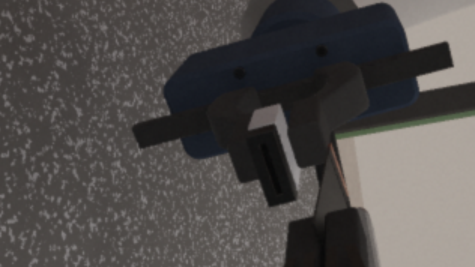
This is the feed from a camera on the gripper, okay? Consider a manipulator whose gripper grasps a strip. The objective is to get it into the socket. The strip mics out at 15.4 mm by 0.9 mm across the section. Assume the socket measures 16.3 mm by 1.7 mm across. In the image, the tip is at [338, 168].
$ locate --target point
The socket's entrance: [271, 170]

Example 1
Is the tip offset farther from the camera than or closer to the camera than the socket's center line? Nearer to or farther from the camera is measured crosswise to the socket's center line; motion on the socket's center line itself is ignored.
Closer
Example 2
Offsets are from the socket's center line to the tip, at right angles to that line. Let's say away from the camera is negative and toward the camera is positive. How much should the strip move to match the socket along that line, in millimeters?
-3.6 mm
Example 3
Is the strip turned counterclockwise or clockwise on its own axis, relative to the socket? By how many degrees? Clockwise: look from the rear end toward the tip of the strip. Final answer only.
3° counterclockwise
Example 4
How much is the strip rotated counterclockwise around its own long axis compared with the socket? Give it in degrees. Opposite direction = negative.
+3
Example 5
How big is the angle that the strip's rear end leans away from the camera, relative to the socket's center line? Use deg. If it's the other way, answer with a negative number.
-7
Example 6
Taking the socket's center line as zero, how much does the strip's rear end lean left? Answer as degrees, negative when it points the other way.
+4
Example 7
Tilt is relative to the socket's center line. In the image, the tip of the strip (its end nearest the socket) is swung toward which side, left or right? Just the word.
right
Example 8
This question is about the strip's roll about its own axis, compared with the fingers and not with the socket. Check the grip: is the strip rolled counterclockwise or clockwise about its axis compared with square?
Counterclockwise
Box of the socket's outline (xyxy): [259, 143, 282, 195]
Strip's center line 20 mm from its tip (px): [335, 193]
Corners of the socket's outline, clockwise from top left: [259, 145], [265, 143], [282, 194], [276, 195]
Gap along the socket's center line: 2.4 mm
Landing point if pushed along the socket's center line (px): [338, 165]
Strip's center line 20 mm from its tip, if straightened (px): [339, 203]
